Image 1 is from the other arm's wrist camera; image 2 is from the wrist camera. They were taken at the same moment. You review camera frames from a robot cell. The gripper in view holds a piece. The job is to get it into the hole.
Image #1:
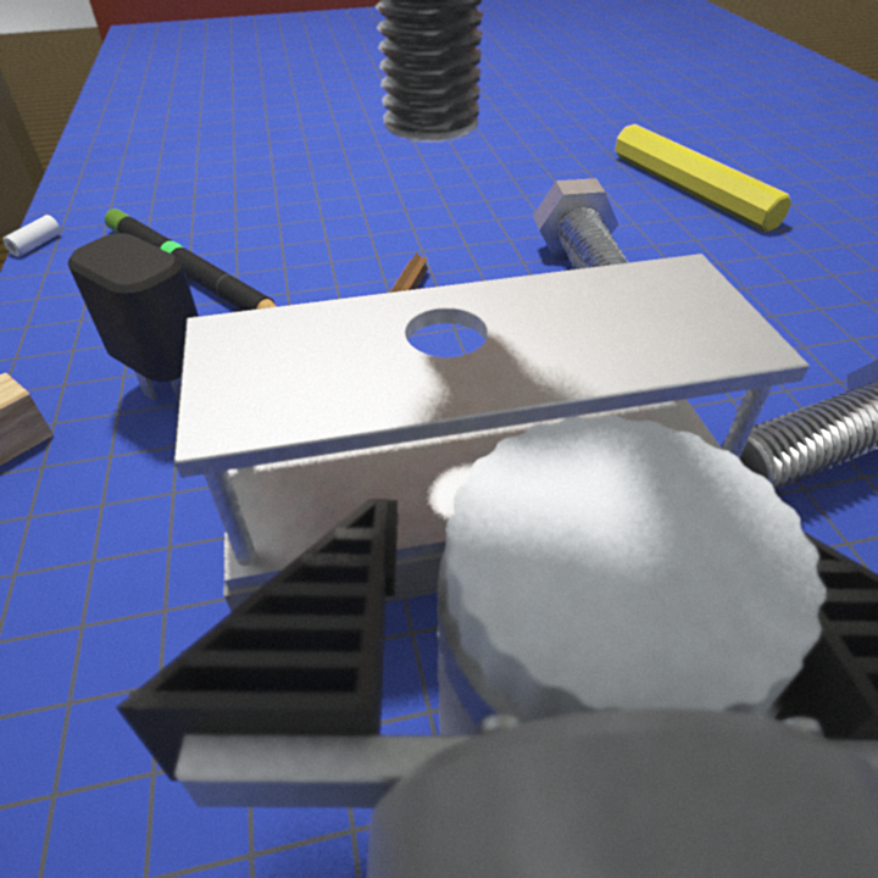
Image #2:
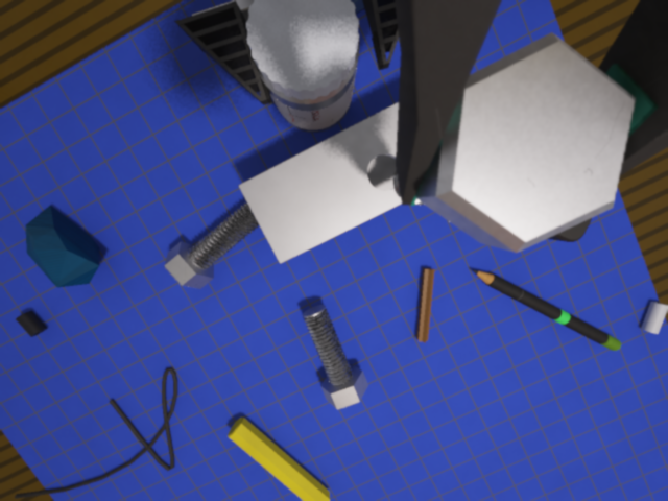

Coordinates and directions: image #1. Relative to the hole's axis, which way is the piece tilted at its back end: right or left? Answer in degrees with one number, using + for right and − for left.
0

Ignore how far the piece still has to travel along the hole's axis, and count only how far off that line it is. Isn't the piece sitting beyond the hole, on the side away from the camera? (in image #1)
Yes

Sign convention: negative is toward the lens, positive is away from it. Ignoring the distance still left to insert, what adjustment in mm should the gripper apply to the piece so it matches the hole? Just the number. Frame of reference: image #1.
-9.4
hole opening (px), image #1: (446, 331)
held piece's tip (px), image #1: (431, 125)
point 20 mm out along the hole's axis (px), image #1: (446, 256)
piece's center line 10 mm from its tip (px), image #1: (430, 71)
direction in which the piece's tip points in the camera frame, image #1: [0.01, 0.71, 0.70]
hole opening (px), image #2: (385, 172)
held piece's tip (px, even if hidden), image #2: (415, 180)
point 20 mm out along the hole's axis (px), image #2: (392, 167)
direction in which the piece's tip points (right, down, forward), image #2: [0.00, -0.16, 0.99]
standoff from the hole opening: 44.4 mm
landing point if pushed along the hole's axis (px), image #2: (394, 187)
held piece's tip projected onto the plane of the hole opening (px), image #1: (434, 309)

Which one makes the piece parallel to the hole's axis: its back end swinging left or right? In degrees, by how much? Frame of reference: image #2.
0°

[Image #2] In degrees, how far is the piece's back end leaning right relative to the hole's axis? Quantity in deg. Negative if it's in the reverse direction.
0
